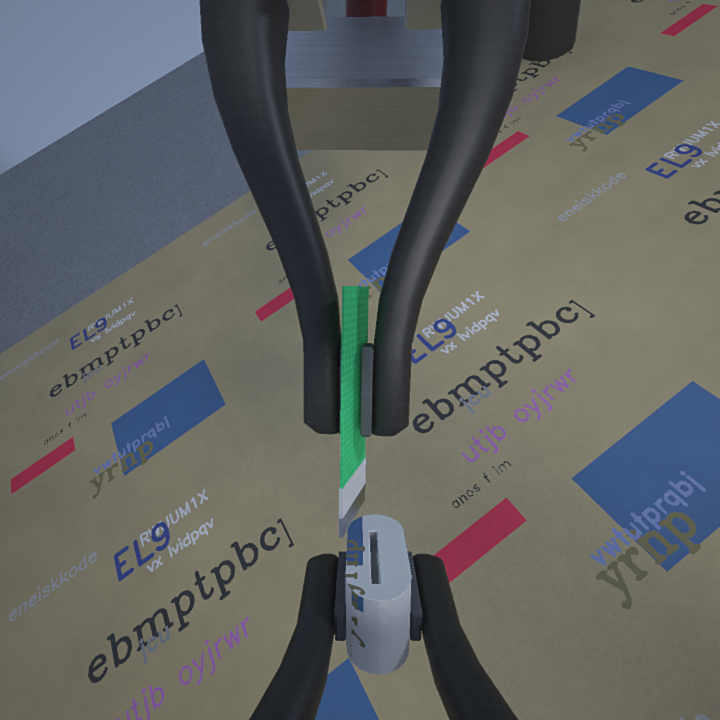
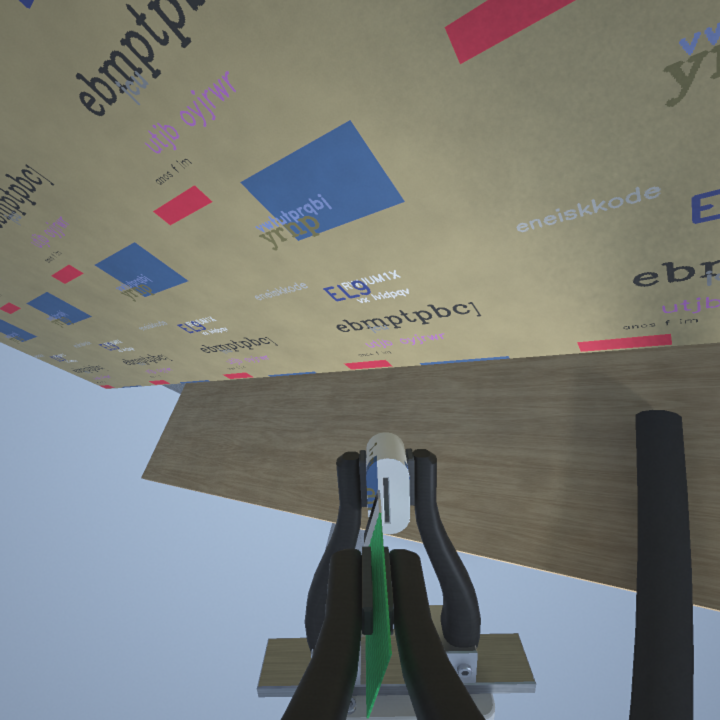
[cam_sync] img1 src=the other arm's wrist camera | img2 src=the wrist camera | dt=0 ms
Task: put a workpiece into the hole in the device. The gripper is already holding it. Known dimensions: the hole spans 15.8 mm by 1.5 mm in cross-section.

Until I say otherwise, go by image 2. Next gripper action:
Twist the workpiece 17° counterclockwise, as seen from its rear end. Move the workpiece 4 mm right and 2 mm away from the camera. Then guide it straight in.
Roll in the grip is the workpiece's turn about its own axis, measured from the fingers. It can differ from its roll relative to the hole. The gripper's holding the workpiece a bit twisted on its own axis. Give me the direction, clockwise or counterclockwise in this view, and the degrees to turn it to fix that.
Counterclockwise, 14°
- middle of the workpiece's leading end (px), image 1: x=352, y=517
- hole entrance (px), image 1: x=374, y=554
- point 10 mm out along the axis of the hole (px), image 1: x=374, y=510
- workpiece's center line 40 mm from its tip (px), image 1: x=356, y=323
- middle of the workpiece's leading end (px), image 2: x=371, y=512
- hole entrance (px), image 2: x=386, y=500
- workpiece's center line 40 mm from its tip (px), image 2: x=377, y=648
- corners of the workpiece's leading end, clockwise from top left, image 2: x=377, y=489, x=380, y=490, x=366, y=535, x=363, y=534
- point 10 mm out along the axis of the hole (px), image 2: x=388, y=523
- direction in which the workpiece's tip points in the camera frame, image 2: [0.00, -0.27, 0.96]
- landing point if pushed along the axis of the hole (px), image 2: x=371, y=496
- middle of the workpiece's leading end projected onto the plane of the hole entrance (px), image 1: x=353, y=548
